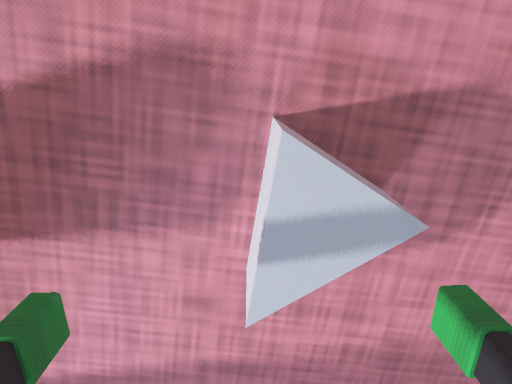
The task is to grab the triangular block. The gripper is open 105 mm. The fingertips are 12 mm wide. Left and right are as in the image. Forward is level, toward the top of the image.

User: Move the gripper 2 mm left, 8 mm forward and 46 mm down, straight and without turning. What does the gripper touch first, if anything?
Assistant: The triangular block

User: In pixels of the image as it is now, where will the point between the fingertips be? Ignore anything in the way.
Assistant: (245, 219)

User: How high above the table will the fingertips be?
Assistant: 21 mm
